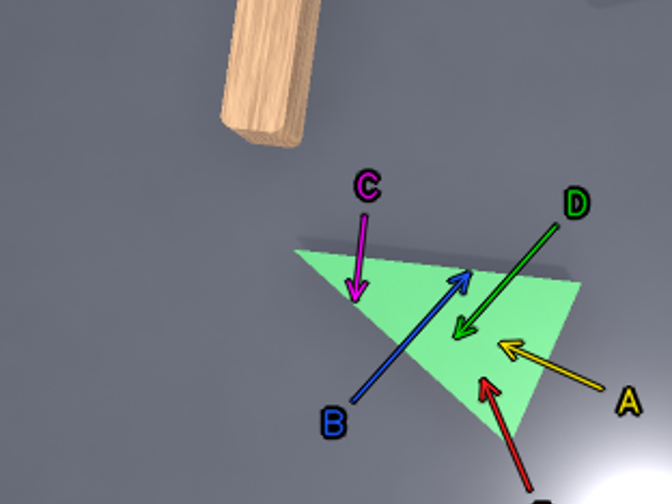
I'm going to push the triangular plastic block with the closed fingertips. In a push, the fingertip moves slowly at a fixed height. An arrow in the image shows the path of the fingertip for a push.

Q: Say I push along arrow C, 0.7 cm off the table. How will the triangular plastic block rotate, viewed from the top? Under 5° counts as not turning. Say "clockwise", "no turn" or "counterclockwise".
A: counterclockwise
